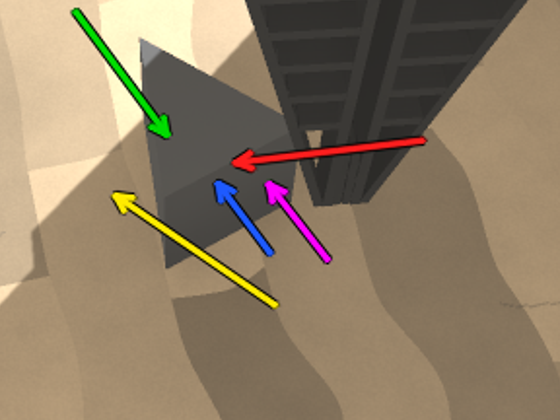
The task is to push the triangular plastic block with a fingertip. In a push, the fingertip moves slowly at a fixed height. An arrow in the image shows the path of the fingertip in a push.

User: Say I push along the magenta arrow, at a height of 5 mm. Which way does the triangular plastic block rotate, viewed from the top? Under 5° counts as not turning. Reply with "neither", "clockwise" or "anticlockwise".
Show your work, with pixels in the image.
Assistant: The push goes from (327, 259) to (269, 184).
In the image, it goes mostly up.
The center of mass is at (200, 157). Projected to the push's height, it's at (199, 184).
The push's line passes right of the center of mass.
Pushing up, right of the center of mass, turns it counterclockwise.
Answer: anticlockwise
